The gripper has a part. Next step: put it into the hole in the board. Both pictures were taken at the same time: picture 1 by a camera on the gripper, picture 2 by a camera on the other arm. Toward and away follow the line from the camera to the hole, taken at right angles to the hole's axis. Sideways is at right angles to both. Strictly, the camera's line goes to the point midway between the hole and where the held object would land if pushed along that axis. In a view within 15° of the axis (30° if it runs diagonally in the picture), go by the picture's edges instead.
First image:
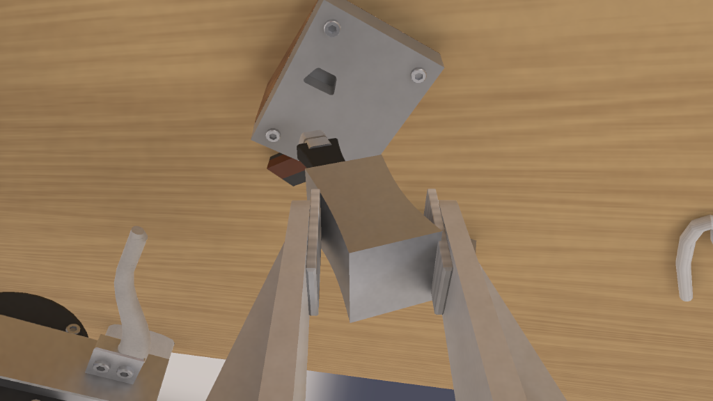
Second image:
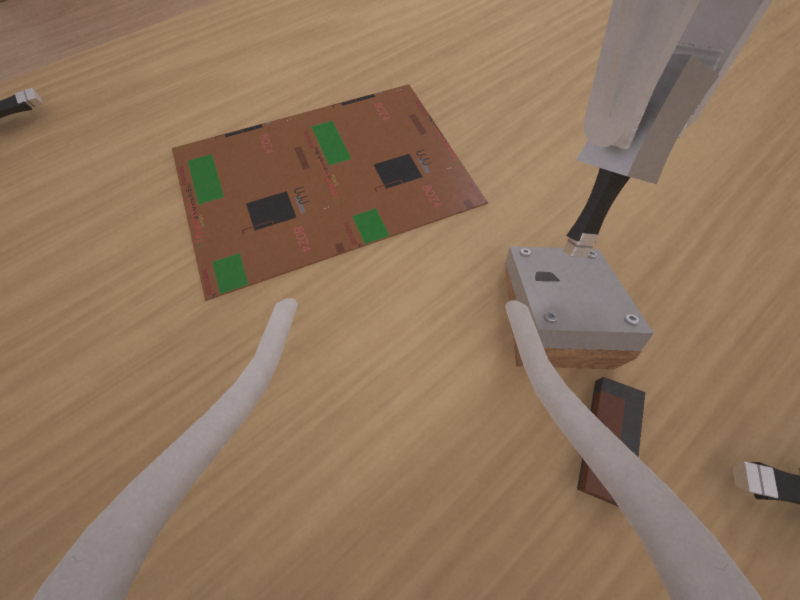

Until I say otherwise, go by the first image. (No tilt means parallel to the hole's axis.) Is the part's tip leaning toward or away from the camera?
It's leaning away from the camera.
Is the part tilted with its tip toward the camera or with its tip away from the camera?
It's tilted 7° with its tip away from the camera.
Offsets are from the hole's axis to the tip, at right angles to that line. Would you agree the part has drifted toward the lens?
No
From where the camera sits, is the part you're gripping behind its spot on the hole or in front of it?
Behind
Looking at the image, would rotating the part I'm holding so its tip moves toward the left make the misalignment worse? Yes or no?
Yes
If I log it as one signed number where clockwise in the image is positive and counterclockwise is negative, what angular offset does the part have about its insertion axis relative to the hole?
-29°
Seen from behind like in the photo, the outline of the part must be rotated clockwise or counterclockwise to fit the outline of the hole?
clockwise
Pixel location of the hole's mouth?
(322, 80)
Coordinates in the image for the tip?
(312, 139)
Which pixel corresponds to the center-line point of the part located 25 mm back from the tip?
(339, 186)
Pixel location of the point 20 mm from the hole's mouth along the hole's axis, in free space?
(320, 116)
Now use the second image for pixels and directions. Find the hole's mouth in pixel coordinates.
(545, 276)
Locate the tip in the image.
(573, 254)
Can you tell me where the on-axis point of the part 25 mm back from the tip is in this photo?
(609, 183)
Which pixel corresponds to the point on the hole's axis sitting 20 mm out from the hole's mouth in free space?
(561, 233)
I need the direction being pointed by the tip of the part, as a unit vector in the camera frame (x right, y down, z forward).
[-0.25, 0.85, 0.46]
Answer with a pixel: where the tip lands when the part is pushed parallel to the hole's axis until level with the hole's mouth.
(557, 291)
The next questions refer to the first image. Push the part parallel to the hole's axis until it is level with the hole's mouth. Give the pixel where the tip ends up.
(314, 107)
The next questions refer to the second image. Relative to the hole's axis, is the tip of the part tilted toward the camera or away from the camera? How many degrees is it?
18° toward
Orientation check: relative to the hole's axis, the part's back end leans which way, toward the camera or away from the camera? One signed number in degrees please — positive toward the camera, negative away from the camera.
-18
